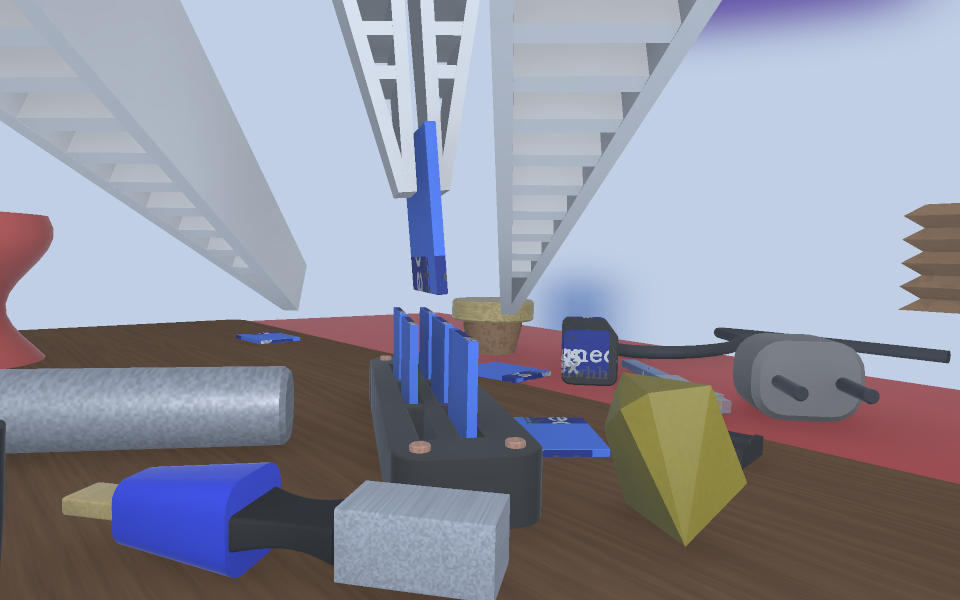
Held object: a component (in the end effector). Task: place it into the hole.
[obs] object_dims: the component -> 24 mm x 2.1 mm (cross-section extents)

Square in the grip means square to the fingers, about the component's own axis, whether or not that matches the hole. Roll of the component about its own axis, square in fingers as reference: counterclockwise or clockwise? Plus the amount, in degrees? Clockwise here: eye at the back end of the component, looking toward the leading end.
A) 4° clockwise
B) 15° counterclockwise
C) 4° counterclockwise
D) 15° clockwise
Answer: C
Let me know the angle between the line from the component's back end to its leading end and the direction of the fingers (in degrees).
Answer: 0°
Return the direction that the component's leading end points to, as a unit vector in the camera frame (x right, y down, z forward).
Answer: [0.07, 0.99, 0.08]
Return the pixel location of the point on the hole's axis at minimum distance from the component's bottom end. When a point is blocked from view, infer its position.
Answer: (424, 290)
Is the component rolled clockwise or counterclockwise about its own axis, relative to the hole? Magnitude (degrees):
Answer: counterclockwise, 5°
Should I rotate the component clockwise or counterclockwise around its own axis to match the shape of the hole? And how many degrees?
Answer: clockwise, 5°
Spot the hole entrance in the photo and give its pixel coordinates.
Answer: (422, 421)
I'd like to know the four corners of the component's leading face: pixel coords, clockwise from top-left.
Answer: (413, 290), (422, 289), (448, 294), (437, 295)
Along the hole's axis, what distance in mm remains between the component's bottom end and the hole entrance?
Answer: 28.8 mm
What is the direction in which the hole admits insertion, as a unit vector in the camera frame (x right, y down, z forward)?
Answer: [-0.02, 1.00, 0.07]
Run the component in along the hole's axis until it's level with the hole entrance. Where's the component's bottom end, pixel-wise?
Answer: (427, 430)
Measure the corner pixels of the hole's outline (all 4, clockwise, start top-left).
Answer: (408, 408), (423, 407), (439, 438), (420, 439)
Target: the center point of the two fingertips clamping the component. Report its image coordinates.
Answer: (420, 194)
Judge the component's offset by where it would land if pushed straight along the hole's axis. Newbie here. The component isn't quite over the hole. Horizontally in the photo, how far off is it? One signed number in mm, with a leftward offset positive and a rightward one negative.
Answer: -1.1 mm
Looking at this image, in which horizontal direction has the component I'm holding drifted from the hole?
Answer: To the right.
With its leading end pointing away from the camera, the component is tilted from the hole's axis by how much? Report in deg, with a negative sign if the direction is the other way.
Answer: 0
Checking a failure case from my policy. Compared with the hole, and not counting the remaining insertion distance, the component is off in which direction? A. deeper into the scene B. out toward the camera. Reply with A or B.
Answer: B
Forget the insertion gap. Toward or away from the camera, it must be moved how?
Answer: Away from the camera
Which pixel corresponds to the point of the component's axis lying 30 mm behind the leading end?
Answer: (418, 143)
